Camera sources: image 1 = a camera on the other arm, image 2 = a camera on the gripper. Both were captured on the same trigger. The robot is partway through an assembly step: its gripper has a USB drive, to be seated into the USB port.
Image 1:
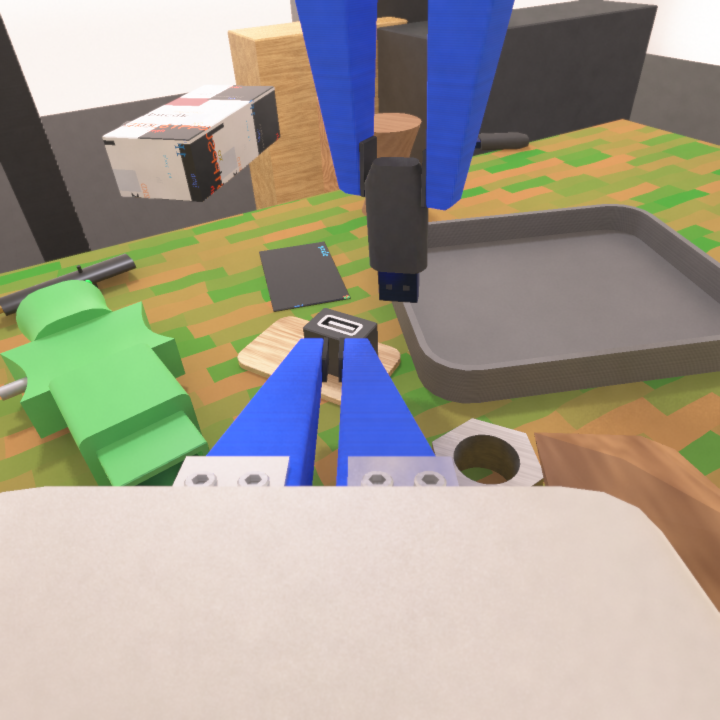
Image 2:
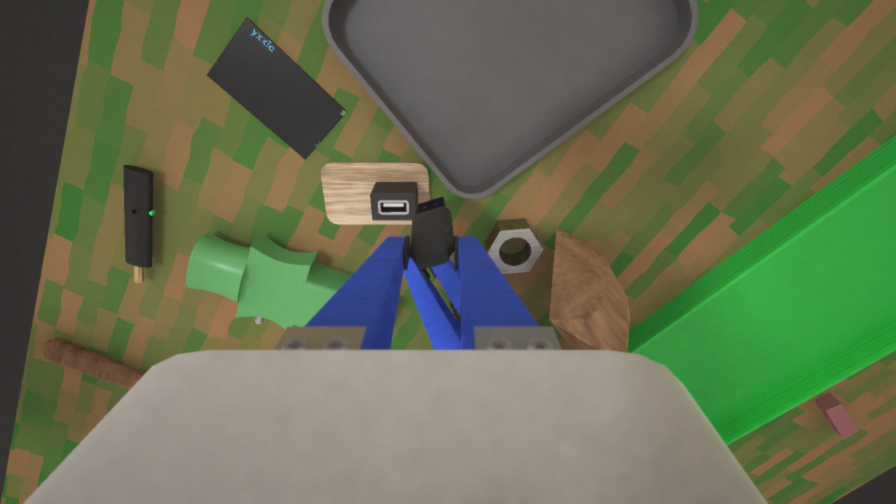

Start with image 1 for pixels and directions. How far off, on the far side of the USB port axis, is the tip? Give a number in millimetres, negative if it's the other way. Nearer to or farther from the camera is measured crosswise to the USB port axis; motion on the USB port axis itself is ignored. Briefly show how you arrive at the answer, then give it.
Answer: Image 1: tip at (399, 297), USB port at (340, 325)
Image 2: tip at (431, 204), USB port at (393, 207)
Let g be the gap along the axis, d the offset away from image 1's camera, and s the offset to the right in image 1
s ≈ 19.3 mm
In image 1 it looks 7.0 mm out along the axis: 0.82 g + 0.57 d - 0.04 s = 7.0
In image 2 it looks -6.0 mm out along the axis: 0.39 g - 0.61 d - 0.69 s = -6.0
Solving: g = 12.3 mm, d = -4.1 mm
Final answer: -4.1

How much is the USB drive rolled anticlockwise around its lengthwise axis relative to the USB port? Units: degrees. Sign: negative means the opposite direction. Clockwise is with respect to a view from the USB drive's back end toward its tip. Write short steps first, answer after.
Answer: Across its tip, its midline runs from (380, 296) to (418, 299)
Matched to the USB port, that would run from (382, 293) to (416, 302)
So it's rolled about 18° anticlockwise
Final answer: 18

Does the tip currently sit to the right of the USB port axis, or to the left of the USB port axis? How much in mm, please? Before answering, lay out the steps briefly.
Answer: Tip at (399, 297), USB port at (340, 325)
Gap along the axis ≈ 12.3 mm
Pushed straight in, it lands at (398, 329)
Its miss has a component of 58.7 px to the right
Scale that way ≈ 3.04 px/mm
Offset = 58.7 / 3.04 = 19.3 mm
Final answer: right, 19.3 mm

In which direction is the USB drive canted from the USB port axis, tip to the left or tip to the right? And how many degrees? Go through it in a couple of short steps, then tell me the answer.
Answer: Tip at (399, 297)
30 mm back along its center line: (397, 210)
If it were straight, that would be at (399, 206)
The difference has a component of 3.2 px to the left
At about 3.63 px/mm, that's 3.2 / 3.63 = 0.9 mm
Its back end leans asin(0.9 / 30) = 2° that way, so its tip points to the right
Final answer: right, 2 degrees

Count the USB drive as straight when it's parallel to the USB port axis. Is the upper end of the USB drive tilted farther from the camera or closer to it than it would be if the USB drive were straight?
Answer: closer

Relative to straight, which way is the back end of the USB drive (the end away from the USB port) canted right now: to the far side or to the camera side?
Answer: Camera side

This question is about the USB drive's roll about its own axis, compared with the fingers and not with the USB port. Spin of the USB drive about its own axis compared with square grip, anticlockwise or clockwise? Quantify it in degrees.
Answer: anticlockwise, 18 degrees

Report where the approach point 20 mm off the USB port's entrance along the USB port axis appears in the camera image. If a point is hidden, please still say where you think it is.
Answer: (336, 272)

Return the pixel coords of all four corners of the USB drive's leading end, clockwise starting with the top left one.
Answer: (381, 292), (419, 294), (417, 303), (378, 300)

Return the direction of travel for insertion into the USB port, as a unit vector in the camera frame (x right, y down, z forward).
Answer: [0.05, 0.78, 0.62]

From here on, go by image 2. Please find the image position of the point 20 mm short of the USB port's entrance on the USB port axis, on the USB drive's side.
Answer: (388, 224)

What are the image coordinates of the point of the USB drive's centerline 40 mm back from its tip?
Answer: (432, 254)

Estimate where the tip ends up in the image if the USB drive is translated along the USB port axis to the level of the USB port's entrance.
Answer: (432, 194)

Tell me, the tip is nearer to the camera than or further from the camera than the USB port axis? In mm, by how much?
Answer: nearer, 9.9 mm

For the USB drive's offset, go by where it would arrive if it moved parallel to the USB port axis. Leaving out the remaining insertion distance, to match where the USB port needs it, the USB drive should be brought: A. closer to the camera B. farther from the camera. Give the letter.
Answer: B
